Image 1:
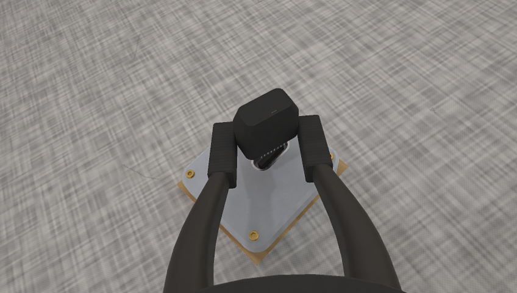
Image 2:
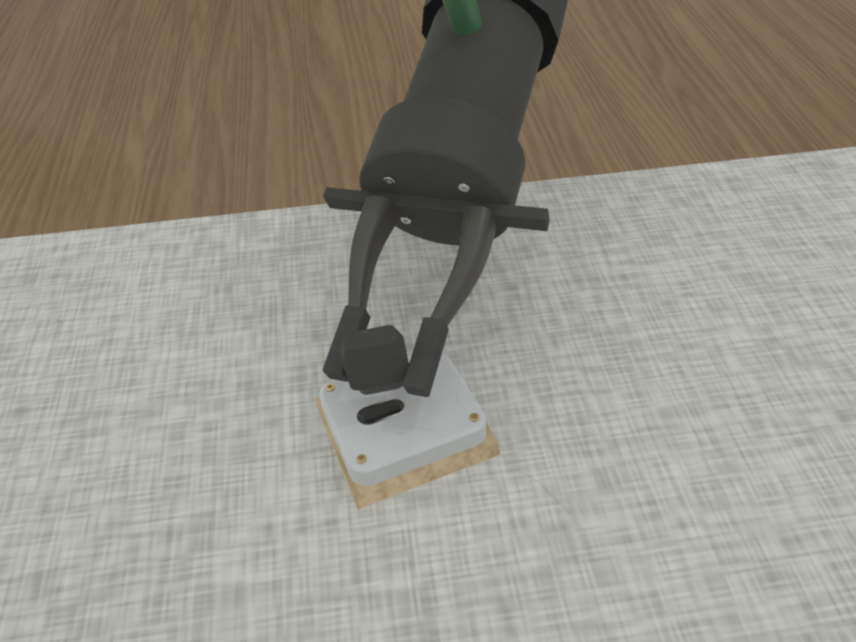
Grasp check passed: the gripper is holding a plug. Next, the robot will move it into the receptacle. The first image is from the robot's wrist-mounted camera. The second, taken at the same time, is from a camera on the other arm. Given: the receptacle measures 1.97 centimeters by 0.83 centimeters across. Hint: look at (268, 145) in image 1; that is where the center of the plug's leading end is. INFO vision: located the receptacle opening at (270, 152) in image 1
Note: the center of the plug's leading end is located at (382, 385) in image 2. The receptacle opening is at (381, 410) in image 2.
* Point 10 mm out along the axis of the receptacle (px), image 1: (268, 142)
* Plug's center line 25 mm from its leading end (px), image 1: (265, 110)
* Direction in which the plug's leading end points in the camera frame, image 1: [0.06, 0.51, 0.86]
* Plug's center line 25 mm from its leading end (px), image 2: (371, 342)
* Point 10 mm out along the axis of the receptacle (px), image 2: (379, 394)
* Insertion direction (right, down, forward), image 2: [0.06, 0.74, 0.67]
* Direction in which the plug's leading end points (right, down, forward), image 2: [0.12, 0.72, 0.68]
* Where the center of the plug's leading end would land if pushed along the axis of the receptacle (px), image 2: (385, 405)
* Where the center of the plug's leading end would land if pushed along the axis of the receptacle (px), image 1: (270, 158)
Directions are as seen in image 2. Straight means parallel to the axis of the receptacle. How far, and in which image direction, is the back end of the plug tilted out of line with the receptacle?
4° to the left
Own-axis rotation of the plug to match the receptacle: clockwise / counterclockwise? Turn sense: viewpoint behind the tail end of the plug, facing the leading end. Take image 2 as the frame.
Counterclockwise
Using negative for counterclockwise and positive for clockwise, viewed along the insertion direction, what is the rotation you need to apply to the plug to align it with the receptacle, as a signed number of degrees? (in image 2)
-14°
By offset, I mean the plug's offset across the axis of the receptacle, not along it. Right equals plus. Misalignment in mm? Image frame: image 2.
1.7 mm
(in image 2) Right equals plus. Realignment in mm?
-1.7 mm
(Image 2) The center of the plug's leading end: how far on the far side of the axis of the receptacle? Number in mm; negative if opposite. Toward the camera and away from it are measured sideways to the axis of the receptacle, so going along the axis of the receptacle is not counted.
+2.5
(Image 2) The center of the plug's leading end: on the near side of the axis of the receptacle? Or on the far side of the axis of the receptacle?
Far side
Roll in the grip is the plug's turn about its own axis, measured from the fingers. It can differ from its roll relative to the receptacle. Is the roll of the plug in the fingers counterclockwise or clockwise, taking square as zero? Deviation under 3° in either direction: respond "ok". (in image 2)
Counterclockwise
